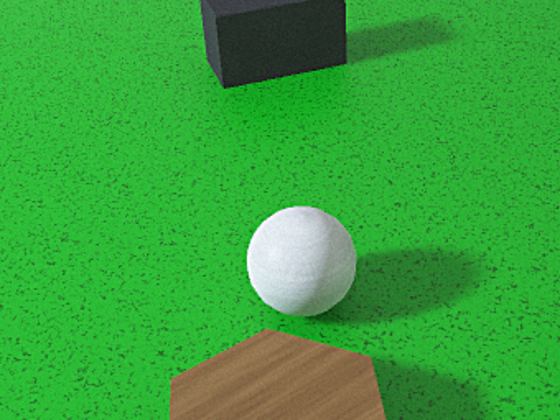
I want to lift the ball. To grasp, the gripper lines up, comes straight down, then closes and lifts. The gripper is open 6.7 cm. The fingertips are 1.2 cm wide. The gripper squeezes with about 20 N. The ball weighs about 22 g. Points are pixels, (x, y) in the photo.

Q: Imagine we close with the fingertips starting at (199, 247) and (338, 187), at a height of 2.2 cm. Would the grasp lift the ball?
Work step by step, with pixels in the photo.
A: Way in: clear.
Between the pads: nothing. They close 0.4 cm to the side of it.
Answer: No
